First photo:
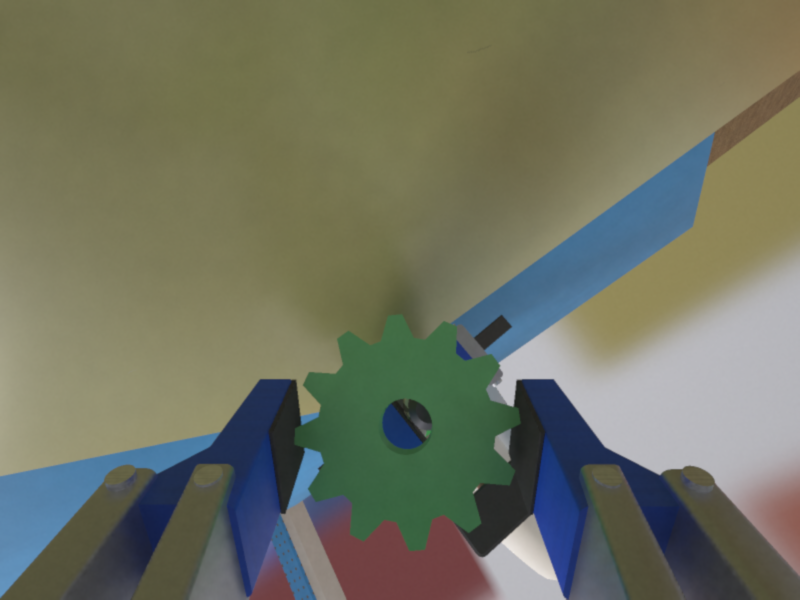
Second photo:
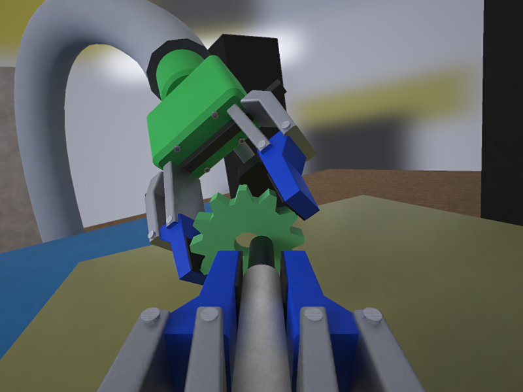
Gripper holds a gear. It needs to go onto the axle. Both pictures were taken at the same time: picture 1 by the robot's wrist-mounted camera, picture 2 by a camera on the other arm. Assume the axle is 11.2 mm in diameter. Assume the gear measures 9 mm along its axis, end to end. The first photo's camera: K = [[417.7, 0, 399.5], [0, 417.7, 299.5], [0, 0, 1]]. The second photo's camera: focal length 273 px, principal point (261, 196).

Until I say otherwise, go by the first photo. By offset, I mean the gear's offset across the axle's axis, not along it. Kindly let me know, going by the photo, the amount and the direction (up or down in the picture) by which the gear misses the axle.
Down, 3.3 mm
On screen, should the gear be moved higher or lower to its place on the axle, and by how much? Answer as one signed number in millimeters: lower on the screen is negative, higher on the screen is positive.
+3.3 mm
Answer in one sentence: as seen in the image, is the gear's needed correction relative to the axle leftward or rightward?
Its needed correction is rightward.
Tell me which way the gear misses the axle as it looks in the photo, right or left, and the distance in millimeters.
Left, 6.0 millimeters
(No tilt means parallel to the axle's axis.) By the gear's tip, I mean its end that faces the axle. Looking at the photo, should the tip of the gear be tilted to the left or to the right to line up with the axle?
To the left.
